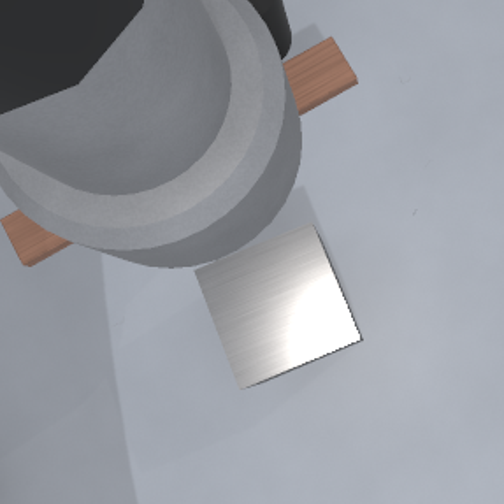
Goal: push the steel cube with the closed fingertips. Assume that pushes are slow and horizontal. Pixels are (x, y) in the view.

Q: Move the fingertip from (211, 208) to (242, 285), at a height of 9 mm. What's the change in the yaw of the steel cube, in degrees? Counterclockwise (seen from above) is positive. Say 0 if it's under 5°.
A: 9

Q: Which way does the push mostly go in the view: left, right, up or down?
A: down
